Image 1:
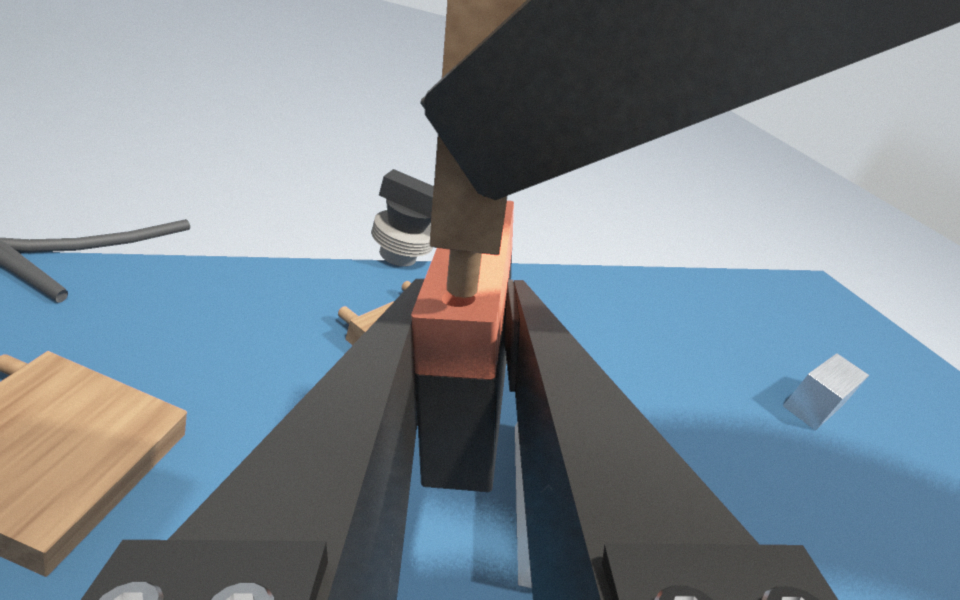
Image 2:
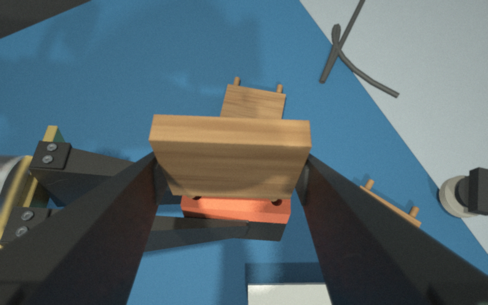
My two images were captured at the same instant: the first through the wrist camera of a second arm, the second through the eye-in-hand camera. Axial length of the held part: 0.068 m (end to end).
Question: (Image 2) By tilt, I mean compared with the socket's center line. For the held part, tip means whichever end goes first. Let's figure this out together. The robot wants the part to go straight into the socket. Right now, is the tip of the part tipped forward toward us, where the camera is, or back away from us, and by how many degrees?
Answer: Back away from us, 6 degrees.

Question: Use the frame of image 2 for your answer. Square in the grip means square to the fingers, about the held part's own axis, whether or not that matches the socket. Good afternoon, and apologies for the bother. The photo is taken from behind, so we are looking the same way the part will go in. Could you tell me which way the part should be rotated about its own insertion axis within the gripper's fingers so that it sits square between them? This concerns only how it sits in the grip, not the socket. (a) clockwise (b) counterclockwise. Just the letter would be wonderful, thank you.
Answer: b

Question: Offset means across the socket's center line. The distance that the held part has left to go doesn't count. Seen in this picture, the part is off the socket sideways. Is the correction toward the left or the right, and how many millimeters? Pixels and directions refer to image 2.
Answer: Toward the right, 2.5 mm

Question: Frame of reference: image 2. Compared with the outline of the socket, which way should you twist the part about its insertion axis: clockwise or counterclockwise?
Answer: Twist it clockwise.

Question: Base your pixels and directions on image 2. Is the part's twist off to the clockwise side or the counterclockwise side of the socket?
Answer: counterclockwise
